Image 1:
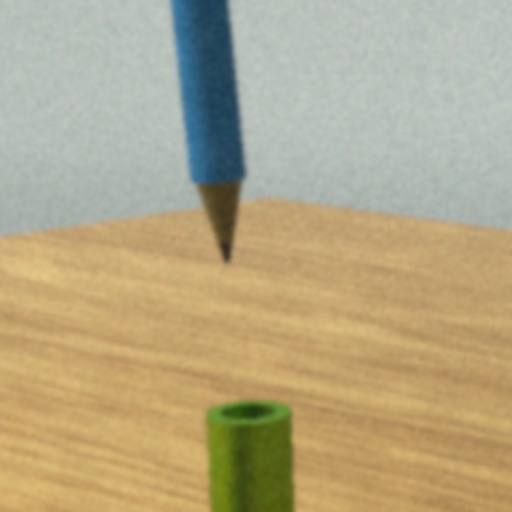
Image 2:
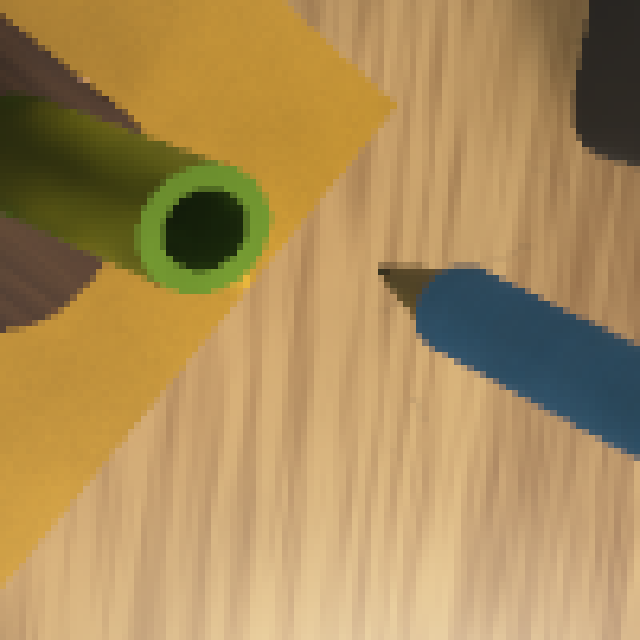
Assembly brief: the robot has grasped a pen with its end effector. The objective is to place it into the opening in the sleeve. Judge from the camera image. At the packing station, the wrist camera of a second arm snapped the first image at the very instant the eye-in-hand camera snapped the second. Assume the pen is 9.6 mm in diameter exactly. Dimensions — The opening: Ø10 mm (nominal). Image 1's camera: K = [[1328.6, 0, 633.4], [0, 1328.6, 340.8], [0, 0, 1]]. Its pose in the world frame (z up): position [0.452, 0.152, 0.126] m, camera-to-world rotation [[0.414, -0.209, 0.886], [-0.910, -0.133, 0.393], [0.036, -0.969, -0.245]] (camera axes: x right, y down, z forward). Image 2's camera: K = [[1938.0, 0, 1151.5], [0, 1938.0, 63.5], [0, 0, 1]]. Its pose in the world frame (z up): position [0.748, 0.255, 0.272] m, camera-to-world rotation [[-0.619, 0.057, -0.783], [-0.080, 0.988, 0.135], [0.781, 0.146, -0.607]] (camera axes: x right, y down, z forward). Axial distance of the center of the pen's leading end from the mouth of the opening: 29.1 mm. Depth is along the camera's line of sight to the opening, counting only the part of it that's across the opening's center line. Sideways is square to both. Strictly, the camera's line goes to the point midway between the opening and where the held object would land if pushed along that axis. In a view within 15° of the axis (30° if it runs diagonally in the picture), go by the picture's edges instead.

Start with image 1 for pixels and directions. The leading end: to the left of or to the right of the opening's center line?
left
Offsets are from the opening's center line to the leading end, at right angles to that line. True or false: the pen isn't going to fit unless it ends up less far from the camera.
False
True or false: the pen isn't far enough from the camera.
True
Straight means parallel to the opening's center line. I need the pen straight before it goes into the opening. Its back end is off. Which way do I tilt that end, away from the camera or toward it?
Toward the camera.
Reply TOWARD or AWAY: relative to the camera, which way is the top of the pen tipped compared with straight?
AWAY
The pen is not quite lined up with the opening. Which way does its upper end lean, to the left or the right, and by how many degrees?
To the left, 4°
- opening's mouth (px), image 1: (248, 411)
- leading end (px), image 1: (227, 263)
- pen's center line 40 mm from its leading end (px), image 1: (203, 32)
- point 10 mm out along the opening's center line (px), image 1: (247, 360)
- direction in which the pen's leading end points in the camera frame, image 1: [0.04, 0.97, 0.22]
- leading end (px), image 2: (380, 268)
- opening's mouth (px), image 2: (205, 229)
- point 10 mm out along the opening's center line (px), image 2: (248, 246)
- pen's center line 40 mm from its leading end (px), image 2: (601, 382)
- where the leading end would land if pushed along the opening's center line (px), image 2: (248, 217)
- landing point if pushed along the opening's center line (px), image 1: (233, 419)
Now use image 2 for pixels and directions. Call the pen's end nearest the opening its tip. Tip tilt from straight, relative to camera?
2° toward the camera.
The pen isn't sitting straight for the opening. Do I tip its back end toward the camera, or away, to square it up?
Toward
